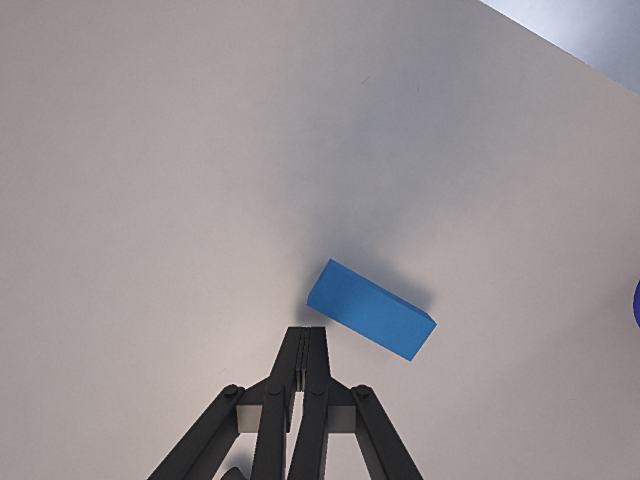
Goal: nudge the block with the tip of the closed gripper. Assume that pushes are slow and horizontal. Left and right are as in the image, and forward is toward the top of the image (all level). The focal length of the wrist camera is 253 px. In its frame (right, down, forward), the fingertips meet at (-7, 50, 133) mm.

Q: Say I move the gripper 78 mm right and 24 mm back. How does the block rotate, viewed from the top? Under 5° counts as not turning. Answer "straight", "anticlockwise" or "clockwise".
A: straight
